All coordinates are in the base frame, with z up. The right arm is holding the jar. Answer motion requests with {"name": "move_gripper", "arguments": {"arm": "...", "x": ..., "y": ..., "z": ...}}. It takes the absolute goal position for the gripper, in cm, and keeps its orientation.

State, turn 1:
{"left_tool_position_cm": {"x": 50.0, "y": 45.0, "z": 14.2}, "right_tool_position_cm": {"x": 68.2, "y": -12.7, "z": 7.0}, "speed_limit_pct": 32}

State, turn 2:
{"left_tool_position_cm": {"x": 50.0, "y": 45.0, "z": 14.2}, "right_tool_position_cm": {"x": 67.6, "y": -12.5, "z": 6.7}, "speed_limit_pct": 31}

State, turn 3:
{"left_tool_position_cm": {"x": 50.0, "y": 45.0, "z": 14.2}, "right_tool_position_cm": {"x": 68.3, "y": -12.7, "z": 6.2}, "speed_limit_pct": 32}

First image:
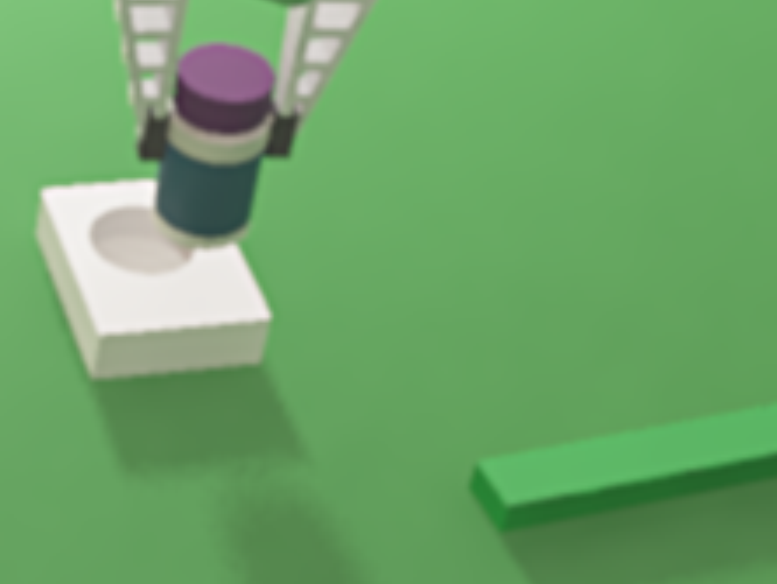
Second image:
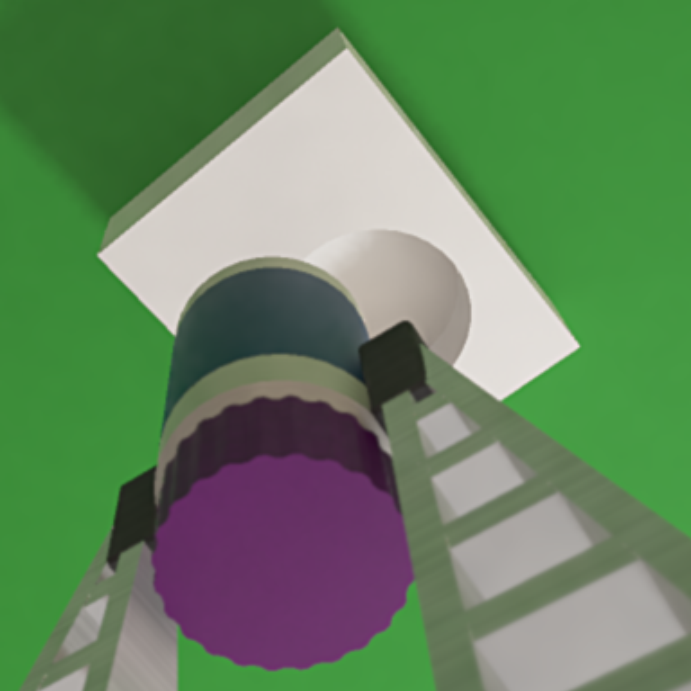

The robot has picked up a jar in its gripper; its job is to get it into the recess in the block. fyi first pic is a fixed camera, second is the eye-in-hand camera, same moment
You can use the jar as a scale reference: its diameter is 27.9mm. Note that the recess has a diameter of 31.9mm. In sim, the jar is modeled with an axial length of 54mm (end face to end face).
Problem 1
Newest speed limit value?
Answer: 32%

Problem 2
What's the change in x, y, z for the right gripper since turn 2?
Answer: {"x": 0.7, "y": -0.2, "z": -0.5}
